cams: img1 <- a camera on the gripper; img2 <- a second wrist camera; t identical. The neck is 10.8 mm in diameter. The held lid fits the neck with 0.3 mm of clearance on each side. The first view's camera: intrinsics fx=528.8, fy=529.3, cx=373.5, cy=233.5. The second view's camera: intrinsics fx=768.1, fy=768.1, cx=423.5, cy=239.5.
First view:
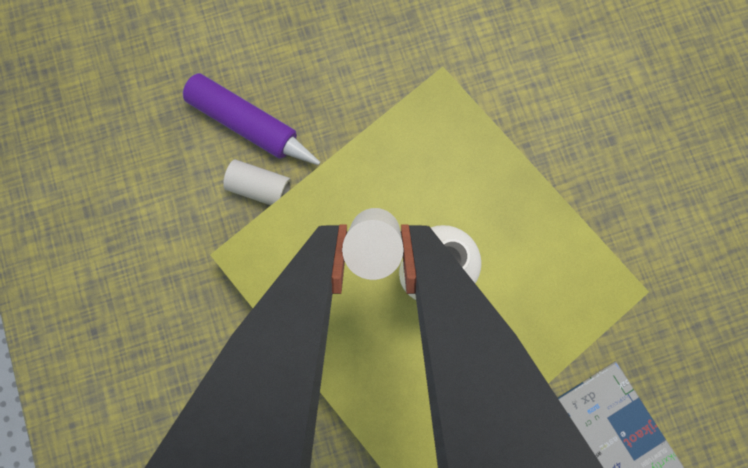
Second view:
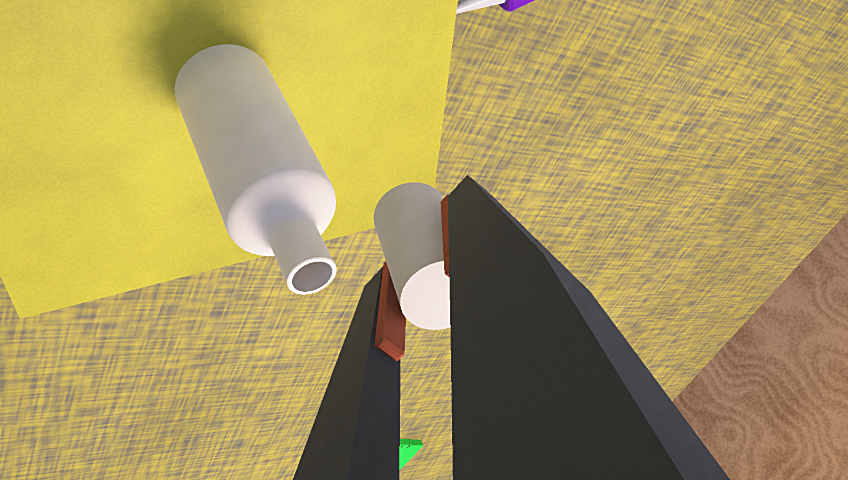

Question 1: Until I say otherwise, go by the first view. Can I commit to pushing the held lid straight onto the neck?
No. Tilt the held lid's tail end 17.3° toward the top of the picture, pivoting on its leading end. Move the held lid 23.5 mm to the right and 6.6 mm toward the bottom of the picture. Then slide it straight on.
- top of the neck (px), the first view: (452, 255)
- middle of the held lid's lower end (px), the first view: (375, 233)
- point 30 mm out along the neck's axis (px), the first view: (470, 243)
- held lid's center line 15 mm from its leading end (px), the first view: (373, 241)
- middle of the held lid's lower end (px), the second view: (409, 214)
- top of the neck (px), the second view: (312, 276)
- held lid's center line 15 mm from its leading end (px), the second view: (426, 255)
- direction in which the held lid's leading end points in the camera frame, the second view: [-0.22, -0.54, 0.81]
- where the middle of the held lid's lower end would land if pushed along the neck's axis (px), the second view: (405, 206)
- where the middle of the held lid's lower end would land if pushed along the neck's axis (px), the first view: (375, 234)

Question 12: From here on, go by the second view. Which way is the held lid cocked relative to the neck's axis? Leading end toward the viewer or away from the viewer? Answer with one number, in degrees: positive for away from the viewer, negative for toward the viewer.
15.8

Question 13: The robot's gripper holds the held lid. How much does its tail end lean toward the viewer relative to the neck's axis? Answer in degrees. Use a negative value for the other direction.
15.8
